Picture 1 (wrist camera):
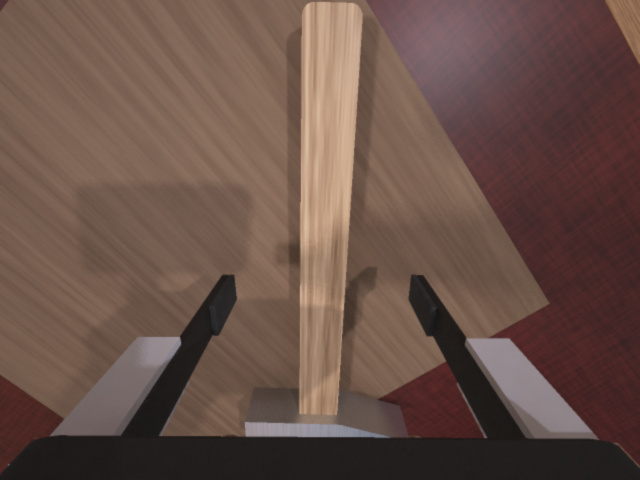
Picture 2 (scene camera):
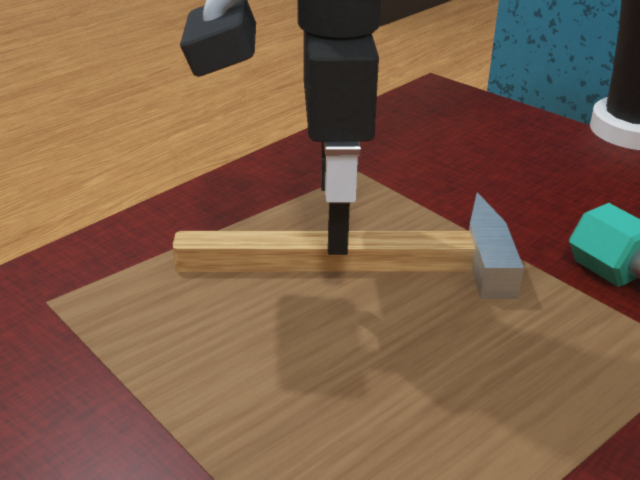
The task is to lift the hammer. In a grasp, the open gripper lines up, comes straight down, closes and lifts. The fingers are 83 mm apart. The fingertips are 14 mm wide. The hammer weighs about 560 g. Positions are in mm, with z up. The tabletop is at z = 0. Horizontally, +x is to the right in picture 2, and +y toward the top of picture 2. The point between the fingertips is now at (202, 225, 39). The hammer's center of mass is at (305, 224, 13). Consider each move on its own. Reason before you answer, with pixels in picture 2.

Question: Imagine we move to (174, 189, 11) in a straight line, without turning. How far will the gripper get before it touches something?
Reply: Path of the gripper's tip: (333, 219) to (295, 278)
Height above the table: 39 mm to 11 mm
After 43 mm, a finger hits the hammer at (292, 231).
Answer: About 43 mm

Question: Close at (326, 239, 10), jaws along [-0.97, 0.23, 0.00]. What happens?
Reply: Open fingertips: (439, 236) and (548, 251)
Their height above the table: 10 mm
Way in: clear.
The fingers overlap it by 17 mm from their tips.
Width at the pads: 28 mm
Once gripped, the pads press on it about 5° from head-on.
Weight: about 560 g
Center of mass: (469, 250), 19 mm horizontally from the middle of where it's gripped
The pads can hold that.
Answer: It's held firmly, and lifts cleanly.

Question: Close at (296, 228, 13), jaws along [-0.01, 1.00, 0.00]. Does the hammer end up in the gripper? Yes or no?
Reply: Open fingertips: (449, 219) and (464, 280)
Their height above the table: 13 mm
Way in: clear.
The fingers overlap it by 8 mm from their tips.
Width at the pads: 24 mm
Once gripped, the pads press on it head-on.
Weight: about 560 g
Center of mass: (469, 250), 10 mm horizontally from the middle of where it's gripped
The pads can hold that.
Answer: Yes
